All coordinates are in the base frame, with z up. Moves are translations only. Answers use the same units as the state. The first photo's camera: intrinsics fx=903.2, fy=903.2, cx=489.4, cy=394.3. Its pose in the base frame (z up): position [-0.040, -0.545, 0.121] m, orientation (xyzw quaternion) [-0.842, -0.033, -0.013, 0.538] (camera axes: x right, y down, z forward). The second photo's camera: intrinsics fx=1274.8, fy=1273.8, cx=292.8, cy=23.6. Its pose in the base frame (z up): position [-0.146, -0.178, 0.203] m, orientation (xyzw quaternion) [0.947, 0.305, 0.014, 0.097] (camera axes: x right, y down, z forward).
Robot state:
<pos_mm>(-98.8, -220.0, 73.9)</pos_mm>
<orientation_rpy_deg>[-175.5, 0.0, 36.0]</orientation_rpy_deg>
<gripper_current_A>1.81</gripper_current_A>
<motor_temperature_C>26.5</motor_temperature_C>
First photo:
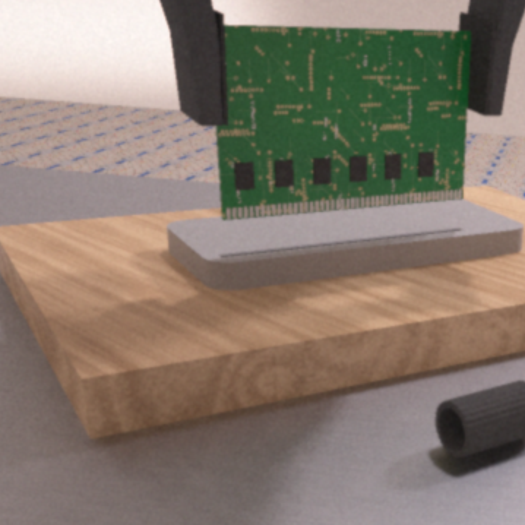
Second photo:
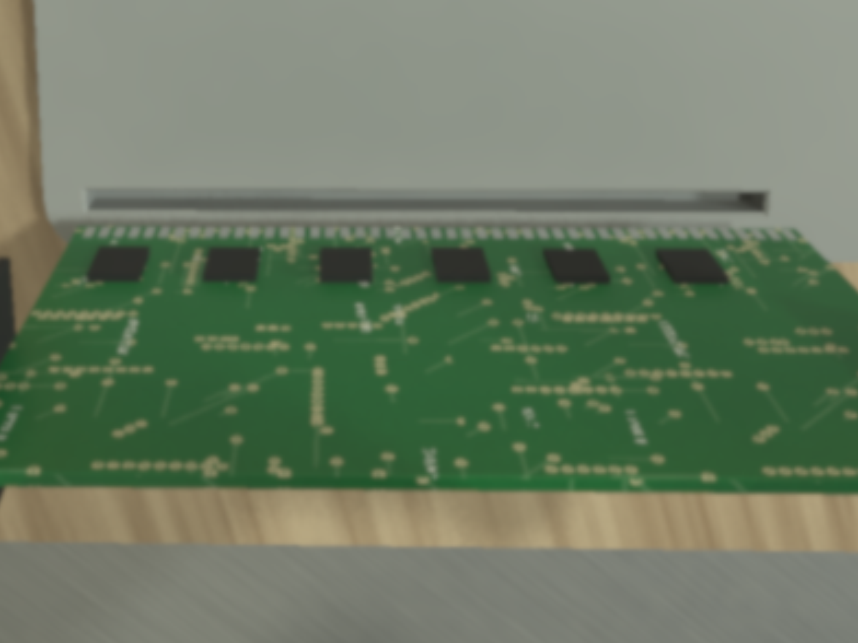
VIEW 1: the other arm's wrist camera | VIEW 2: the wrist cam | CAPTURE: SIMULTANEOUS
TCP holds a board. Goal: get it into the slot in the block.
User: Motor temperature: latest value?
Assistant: 26.5 C
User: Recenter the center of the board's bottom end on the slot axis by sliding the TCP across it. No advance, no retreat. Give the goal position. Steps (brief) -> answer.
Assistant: Now at (-98.8, -220.0, 73.9)
Move by (-0.5, -0.3, 0.0)
x: -98.8 - 0.5 = -99.3
y: -220.0 - 0.3 = -220.3
z: 73.9 + 0.0 = 73.9
=> (-99.3, -220.3, 73.9)
